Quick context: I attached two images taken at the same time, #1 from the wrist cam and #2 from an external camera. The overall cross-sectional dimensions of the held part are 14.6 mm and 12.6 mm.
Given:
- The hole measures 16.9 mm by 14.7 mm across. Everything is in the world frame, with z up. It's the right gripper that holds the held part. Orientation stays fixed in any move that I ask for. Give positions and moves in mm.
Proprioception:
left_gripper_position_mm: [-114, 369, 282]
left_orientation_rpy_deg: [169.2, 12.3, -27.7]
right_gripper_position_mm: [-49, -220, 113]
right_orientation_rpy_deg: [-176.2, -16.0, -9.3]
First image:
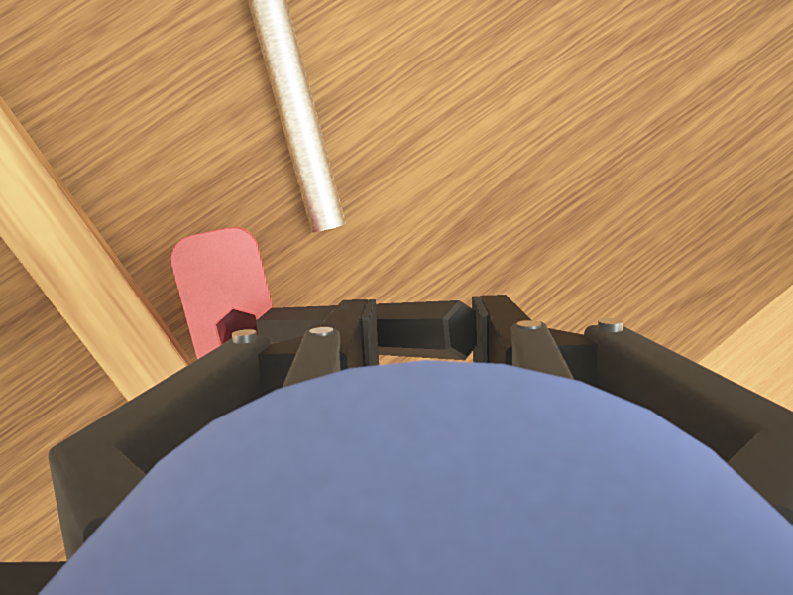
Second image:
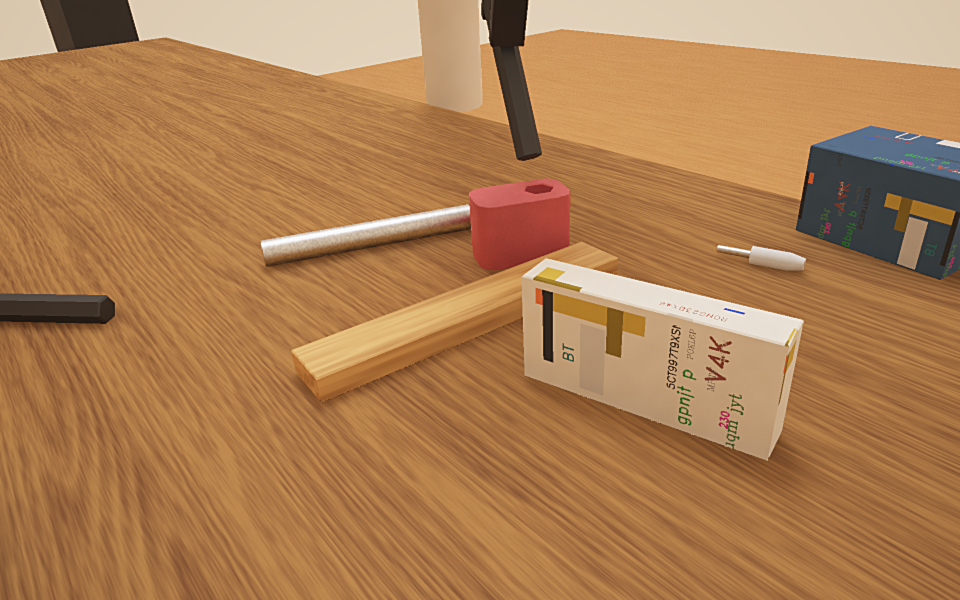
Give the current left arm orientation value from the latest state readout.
[169.2, 12.3, -27.7]
